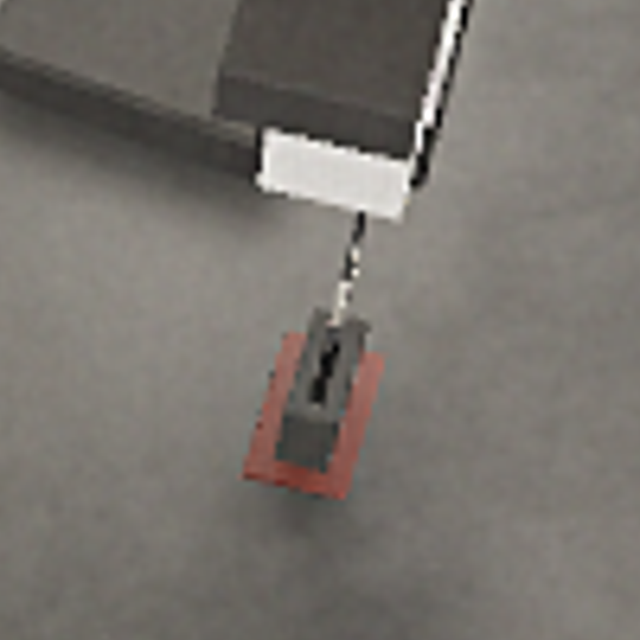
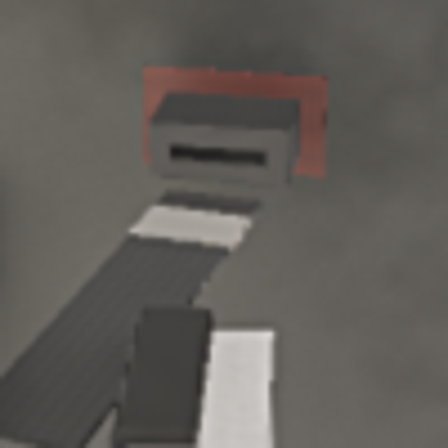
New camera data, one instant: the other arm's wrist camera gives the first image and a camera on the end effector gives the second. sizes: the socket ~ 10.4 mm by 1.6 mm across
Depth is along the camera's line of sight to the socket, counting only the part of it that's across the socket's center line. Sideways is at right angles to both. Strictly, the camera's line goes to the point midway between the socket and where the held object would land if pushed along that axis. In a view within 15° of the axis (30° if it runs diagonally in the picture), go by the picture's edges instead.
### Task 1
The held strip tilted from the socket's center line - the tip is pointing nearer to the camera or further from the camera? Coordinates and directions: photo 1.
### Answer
nearer
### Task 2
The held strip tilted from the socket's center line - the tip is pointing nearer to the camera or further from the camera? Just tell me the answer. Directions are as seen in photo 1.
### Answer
nearer
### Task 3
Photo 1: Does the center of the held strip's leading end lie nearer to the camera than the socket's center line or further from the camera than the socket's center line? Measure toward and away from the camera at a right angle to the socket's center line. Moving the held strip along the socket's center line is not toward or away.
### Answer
nearer
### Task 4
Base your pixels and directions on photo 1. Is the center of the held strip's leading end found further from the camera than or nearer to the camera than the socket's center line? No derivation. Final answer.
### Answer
nearer
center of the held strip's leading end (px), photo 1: (337, 320)
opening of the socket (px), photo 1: (327, 365)
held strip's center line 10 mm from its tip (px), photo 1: (352, 254)
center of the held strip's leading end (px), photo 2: (215, 199)
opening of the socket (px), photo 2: (218, 156)
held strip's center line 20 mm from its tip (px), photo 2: (139, 291)
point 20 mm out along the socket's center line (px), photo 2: (181, 239)
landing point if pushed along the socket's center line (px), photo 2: (232, 157)
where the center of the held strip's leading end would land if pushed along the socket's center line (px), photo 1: (324, 376)
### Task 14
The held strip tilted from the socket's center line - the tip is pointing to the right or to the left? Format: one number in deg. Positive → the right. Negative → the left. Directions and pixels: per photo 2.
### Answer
8
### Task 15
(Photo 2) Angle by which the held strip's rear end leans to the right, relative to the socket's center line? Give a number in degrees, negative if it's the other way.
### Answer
-8
